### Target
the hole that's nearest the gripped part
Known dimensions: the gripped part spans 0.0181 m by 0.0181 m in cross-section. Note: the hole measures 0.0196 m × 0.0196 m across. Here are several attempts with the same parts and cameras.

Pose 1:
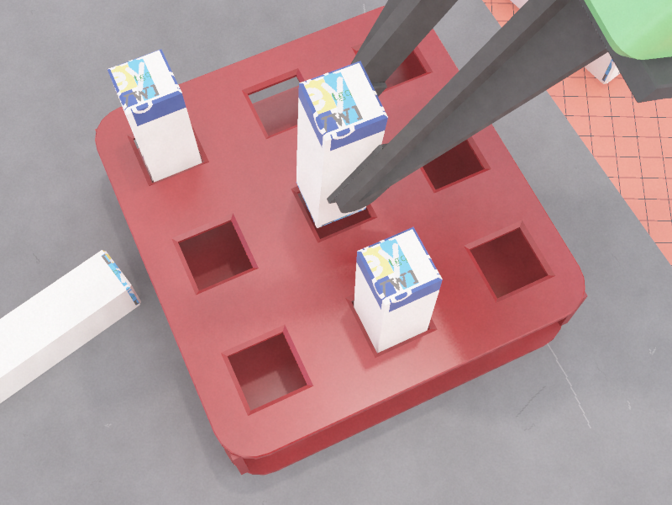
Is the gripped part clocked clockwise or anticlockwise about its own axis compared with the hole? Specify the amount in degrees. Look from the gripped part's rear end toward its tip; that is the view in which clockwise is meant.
1° clockwise
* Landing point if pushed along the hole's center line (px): (330, 198)

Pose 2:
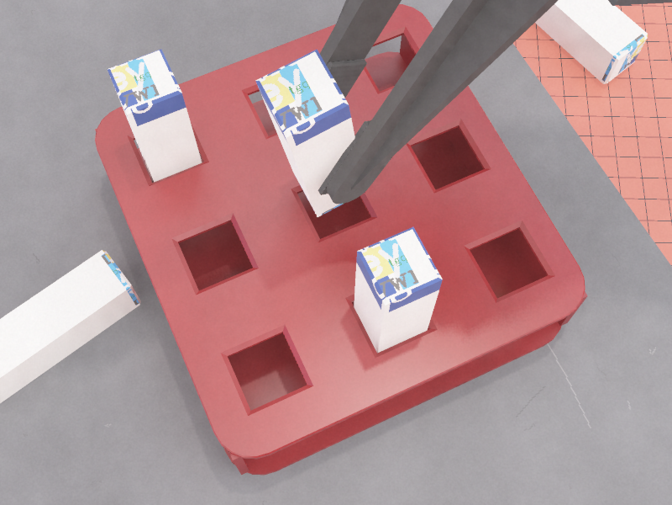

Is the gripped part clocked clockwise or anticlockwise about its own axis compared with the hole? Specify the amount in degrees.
2° anticlockwise
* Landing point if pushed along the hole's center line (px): (329, 194)

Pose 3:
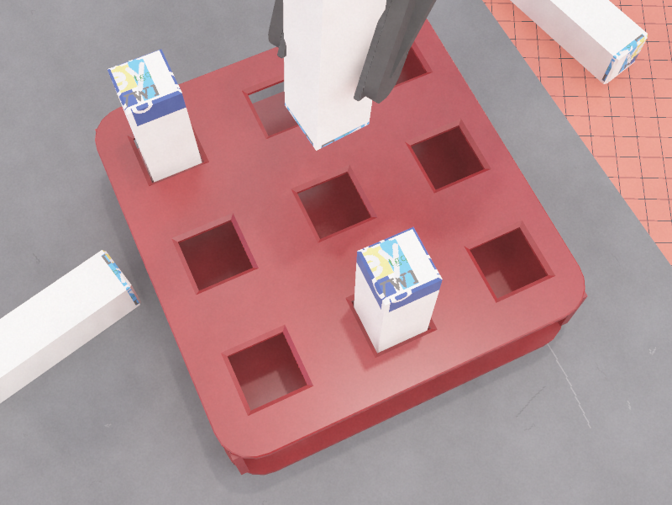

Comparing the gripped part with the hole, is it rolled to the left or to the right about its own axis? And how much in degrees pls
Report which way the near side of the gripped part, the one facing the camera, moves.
6° right
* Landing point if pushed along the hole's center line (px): (327, 191)

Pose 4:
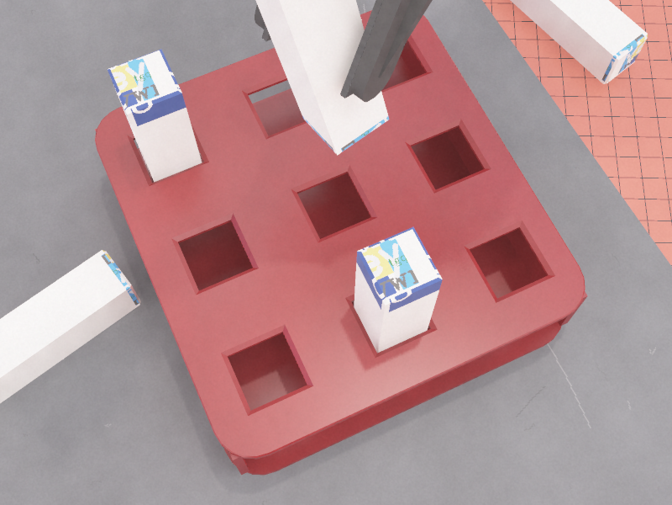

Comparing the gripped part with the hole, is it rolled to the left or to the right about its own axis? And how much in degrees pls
10° right
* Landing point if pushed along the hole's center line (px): (344, 205)
